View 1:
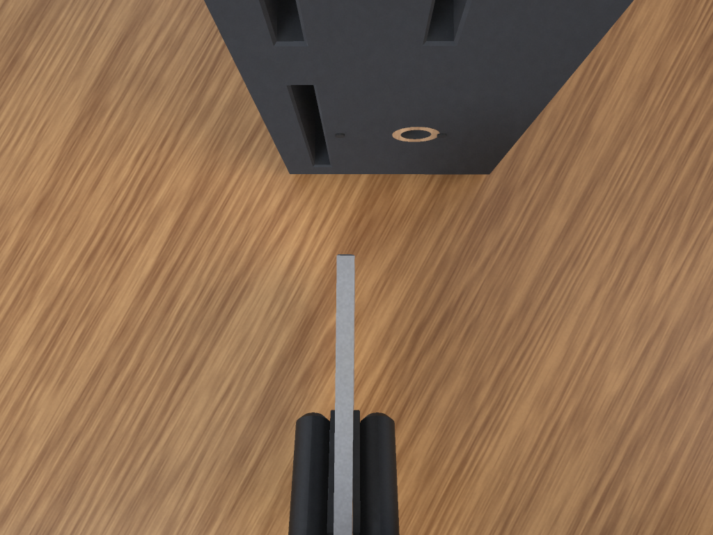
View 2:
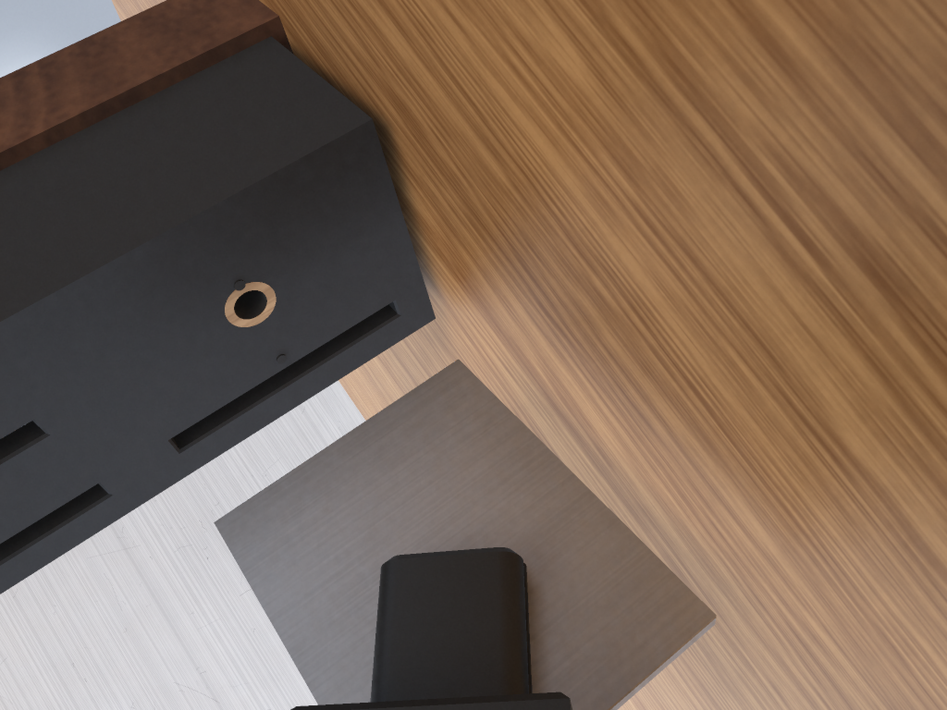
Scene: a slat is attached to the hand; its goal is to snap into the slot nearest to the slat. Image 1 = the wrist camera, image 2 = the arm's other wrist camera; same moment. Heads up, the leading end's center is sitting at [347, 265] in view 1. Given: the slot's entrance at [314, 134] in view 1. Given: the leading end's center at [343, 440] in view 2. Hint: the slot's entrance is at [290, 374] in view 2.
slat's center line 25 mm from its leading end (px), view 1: [346, 395]
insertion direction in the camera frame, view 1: [0.00, -1.00, 0.09]
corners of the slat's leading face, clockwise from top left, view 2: [213, 521], [458, 358], [460, 368], [220, 529]
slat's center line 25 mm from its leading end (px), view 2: [424, 544]
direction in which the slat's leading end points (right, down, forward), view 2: [-0.58, -0.56, 0.59]
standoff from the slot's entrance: 26.2 mm
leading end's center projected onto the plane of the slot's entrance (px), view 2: [278, 352]
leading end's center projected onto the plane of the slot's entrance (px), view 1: [348, 134]
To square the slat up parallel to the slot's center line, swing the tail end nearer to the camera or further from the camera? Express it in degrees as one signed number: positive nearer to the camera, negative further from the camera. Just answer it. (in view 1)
1
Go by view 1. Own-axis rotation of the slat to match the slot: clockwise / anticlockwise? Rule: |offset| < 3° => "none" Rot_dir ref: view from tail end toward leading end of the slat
none
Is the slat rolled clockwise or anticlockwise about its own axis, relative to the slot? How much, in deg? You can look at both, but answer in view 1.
1° clockwise
